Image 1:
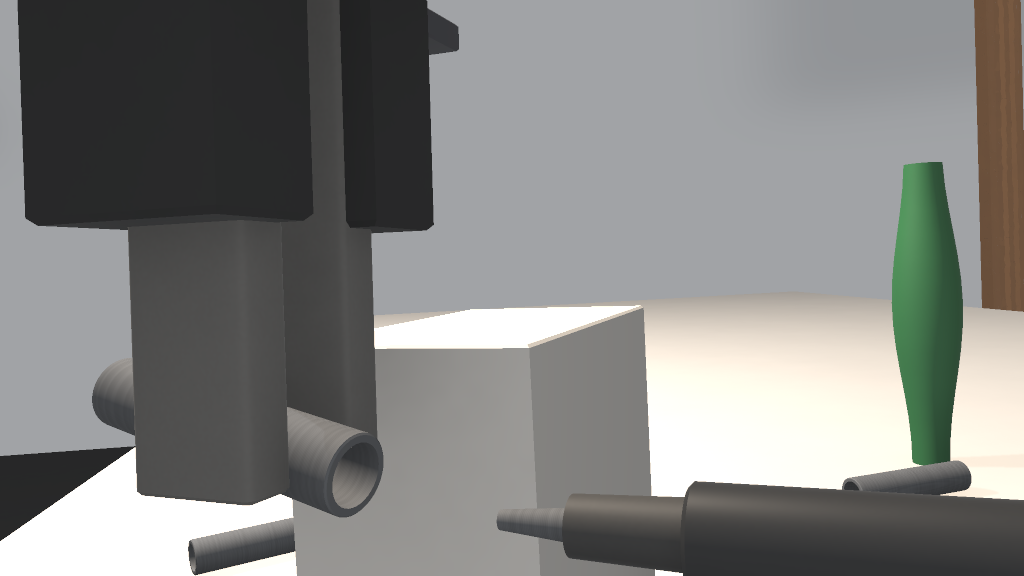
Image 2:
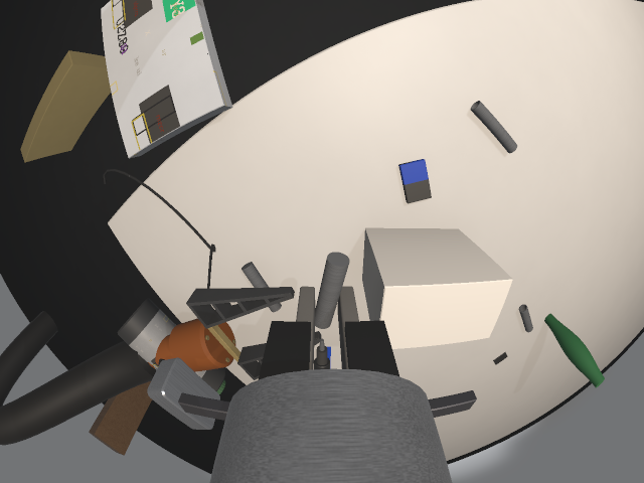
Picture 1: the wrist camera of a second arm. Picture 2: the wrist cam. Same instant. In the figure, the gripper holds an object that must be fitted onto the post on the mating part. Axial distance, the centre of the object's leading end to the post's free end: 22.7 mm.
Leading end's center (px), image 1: [356, 475]
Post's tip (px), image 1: [500, 519]
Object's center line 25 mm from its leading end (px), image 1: [240, 433]
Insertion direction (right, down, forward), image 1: [0.92, -0.03, -0.38]
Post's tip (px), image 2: [322, 339]
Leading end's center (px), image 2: [321, 322]
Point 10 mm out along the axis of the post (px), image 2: [322, 330]
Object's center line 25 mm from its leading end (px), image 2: [328, 297]
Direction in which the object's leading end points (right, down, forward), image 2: [-0.16, 0.82, 0.55]
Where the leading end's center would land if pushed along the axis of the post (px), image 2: [321, 344]
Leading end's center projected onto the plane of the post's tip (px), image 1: [499, 484]
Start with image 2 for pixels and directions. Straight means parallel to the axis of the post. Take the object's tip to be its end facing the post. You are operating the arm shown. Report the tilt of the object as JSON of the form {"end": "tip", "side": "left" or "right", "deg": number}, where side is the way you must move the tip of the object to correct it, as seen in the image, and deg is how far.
{"end": "tip", "side": "right", "deg": 9}
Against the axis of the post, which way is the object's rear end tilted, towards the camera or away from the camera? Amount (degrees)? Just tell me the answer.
10° towards
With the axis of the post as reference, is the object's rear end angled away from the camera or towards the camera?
Towards
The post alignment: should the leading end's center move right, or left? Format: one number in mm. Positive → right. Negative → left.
0.1
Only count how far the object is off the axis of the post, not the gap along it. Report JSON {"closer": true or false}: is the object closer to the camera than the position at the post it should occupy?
{"closer": true}
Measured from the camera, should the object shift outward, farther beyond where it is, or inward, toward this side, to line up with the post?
Outward
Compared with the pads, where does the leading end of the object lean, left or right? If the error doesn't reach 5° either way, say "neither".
Left
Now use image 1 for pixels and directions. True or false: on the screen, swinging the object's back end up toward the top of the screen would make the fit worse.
True
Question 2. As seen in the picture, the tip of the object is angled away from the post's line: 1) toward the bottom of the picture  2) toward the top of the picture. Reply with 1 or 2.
1
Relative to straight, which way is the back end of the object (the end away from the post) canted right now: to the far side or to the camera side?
Far side
